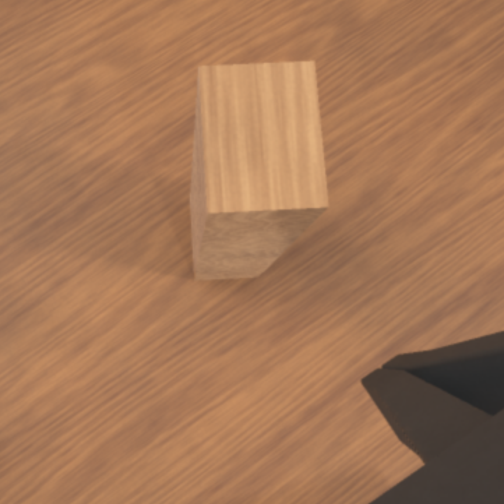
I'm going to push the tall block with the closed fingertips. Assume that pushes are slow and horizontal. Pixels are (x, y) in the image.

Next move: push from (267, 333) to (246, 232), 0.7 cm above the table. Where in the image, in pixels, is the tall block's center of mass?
(237, 202)

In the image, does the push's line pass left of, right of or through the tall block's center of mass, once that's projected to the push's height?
Right of it

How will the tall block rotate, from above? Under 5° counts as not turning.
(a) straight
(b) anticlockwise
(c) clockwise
b
